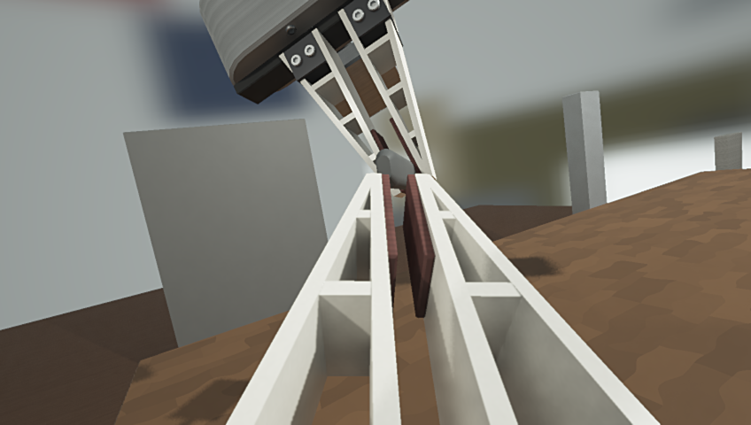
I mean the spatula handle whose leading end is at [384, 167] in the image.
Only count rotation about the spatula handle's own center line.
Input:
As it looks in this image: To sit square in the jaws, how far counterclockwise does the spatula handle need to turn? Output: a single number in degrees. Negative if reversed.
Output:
20
